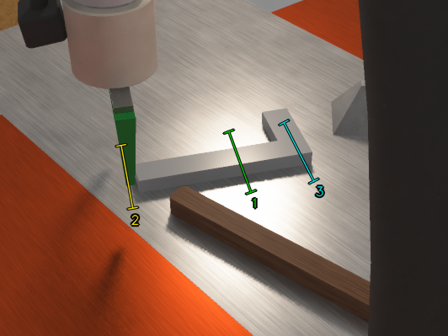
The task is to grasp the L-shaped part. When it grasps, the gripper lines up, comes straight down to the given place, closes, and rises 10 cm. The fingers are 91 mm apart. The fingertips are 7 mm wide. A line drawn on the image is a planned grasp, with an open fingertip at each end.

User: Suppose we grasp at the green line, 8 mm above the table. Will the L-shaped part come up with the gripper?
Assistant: Yes.
